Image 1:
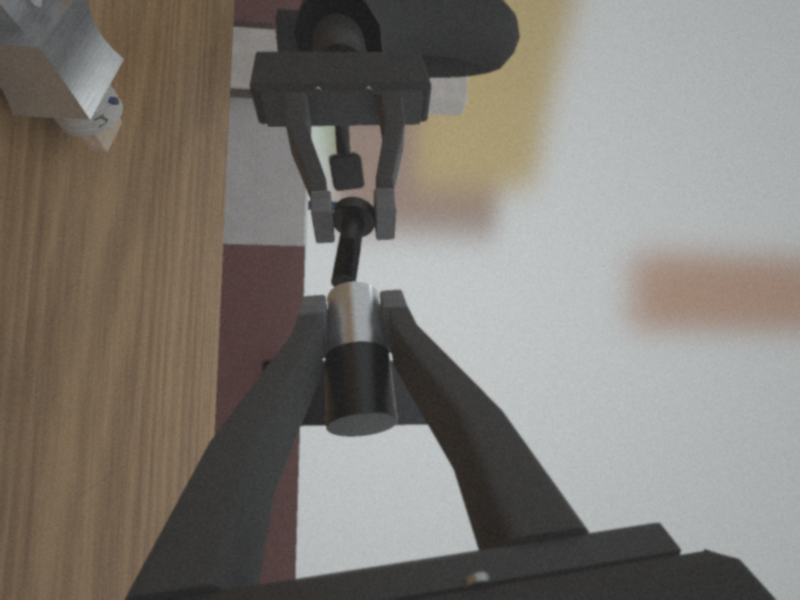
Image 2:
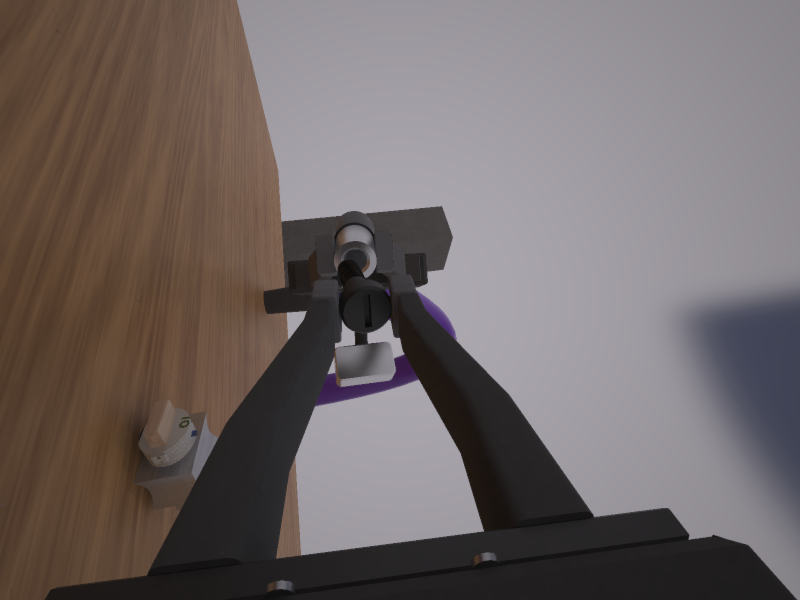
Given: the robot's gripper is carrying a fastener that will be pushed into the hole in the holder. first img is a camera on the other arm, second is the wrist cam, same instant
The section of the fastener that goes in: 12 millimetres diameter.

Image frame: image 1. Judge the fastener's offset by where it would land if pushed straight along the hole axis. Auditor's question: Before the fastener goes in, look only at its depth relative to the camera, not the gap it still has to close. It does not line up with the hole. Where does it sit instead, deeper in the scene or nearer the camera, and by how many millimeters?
Nearer the camera, 1.2 mm

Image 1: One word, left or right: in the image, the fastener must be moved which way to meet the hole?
right

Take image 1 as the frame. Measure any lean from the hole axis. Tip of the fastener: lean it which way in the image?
Right

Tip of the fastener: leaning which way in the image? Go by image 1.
Left

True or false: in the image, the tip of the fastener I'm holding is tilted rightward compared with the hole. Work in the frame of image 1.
False
